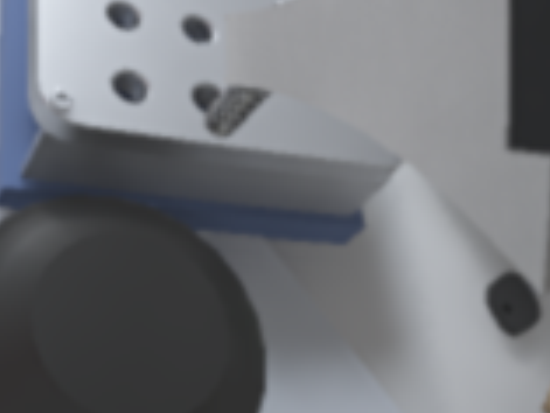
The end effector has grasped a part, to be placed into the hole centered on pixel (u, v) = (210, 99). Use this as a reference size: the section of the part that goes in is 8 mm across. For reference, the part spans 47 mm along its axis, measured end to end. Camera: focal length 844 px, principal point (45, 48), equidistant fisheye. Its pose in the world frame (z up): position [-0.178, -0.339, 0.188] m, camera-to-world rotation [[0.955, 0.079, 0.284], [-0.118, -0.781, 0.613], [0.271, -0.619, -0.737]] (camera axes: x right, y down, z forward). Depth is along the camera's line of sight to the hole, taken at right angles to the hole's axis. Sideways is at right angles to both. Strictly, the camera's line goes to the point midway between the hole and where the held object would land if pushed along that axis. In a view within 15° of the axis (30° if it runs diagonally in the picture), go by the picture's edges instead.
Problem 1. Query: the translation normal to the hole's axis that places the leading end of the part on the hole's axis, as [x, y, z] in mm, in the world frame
[6.5, 14.6, 0.0]

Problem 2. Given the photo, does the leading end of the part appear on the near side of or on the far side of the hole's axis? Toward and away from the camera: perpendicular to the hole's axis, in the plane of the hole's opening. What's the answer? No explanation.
near side

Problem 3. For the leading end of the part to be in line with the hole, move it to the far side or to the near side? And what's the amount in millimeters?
15.1 mm to the far side

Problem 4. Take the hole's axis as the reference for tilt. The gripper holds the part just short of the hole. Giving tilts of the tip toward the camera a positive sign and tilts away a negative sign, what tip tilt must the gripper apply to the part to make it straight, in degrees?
+12°

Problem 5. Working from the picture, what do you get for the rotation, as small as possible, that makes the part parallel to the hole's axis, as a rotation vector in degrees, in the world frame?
[-11, 6, 0]

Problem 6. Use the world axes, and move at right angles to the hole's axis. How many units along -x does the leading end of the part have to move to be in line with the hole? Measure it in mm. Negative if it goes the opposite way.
-6.5

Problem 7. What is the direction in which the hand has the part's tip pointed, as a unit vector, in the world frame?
[0.11, 0.19, -0.98]

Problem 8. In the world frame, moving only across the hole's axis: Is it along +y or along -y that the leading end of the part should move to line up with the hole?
+y

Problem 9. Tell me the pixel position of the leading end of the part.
(219, 123)

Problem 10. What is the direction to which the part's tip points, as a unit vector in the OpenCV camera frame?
[-0.18, 0.46, 0.87]

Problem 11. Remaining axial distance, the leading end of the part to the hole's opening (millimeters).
10.6 mm

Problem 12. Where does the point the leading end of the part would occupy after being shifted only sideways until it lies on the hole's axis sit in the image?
(228, 73)
